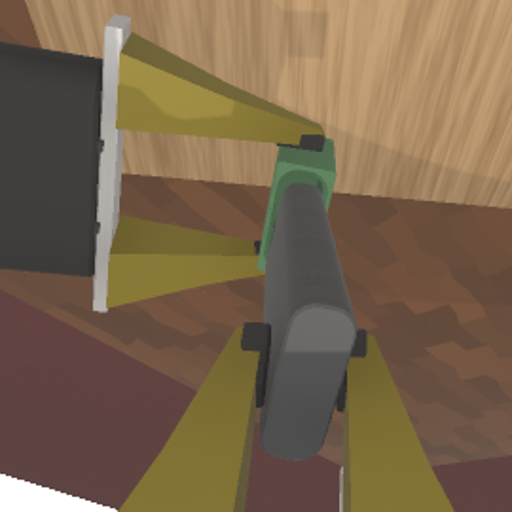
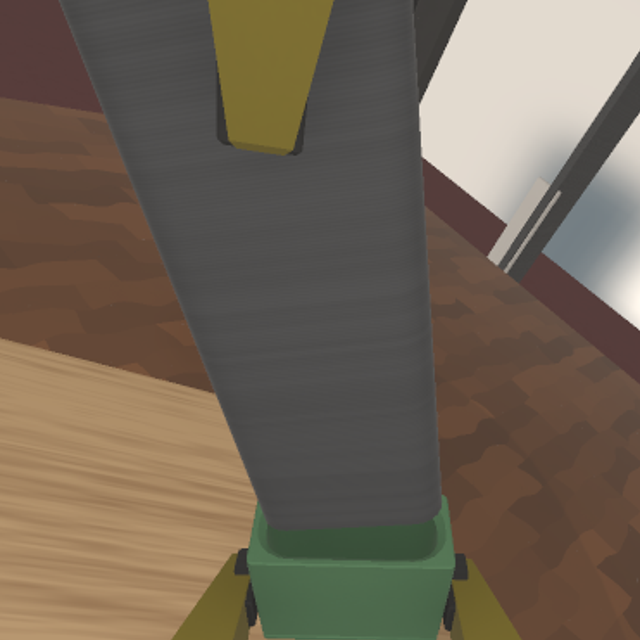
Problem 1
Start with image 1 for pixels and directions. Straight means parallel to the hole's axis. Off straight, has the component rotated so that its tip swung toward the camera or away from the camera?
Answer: Away from the camera
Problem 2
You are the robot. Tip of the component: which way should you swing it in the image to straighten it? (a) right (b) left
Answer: a
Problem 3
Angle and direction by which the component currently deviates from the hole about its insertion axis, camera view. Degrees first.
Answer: 2° clockwise
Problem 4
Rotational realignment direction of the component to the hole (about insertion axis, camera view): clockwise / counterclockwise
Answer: counterclockwise
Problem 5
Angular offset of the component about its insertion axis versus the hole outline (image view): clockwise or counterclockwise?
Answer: clockwise
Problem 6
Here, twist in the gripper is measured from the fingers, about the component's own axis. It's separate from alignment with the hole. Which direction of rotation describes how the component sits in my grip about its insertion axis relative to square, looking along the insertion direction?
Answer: Clockwise
